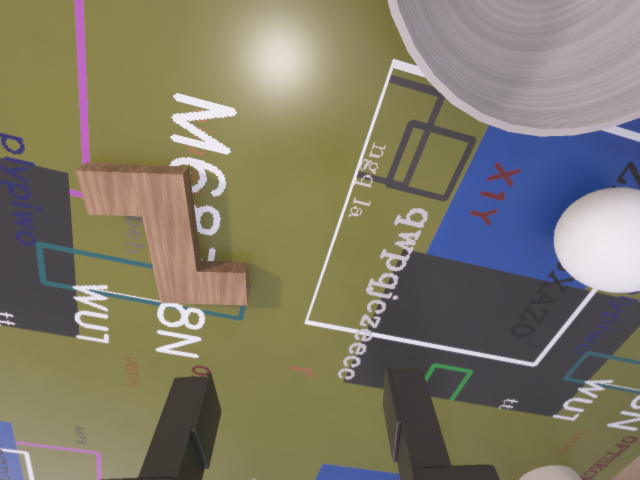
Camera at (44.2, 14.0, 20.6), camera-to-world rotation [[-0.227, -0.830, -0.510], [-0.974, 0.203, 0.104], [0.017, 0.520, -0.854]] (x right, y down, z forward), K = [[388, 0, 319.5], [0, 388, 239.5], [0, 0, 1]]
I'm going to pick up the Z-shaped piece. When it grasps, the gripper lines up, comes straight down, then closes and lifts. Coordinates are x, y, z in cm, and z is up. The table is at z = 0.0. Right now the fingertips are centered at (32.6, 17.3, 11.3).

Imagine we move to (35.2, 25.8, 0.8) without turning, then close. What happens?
It's held firmly, and lifts cleanly.

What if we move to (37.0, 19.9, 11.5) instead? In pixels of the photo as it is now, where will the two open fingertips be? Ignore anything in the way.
(86, 322) and (281, 314)
